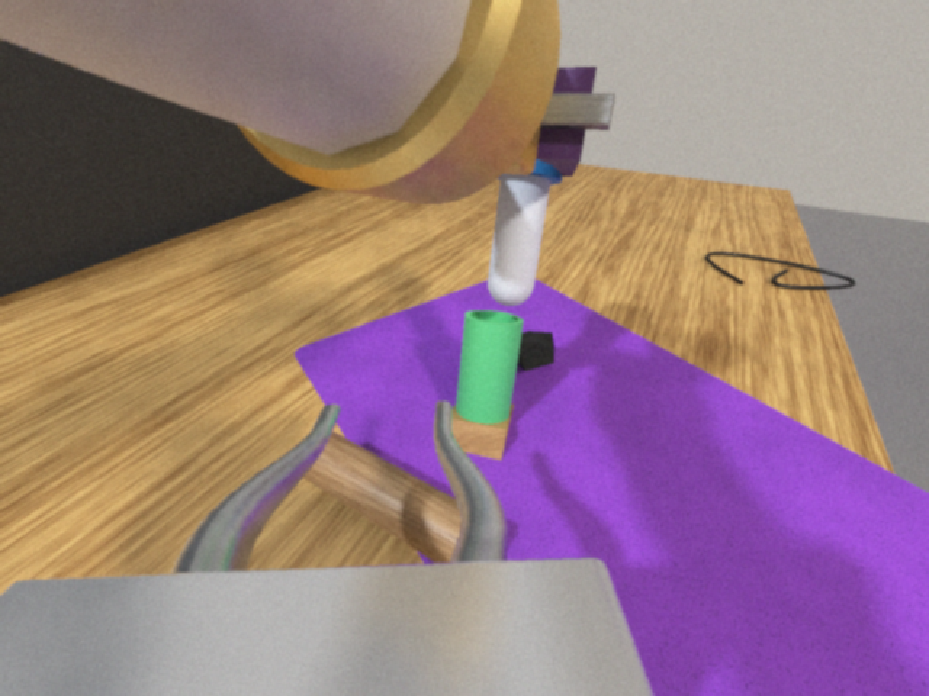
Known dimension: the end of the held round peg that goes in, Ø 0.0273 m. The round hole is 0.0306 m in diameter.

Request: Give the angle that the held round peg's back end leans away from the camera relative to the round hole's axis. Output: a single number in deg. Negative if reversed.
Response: +2
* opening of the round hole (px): (494, 316)
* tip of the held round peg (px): (507, 305)
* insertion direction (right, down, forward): [-0.10, 0.94, 0.32]
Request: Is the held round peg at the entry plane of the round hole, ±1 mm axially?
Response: no
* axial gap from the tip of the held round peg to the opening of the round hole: 10.3 mm
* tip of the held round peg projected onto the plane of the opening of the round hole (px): (505, 321)
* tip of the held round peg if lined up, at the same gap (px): (496, 300)
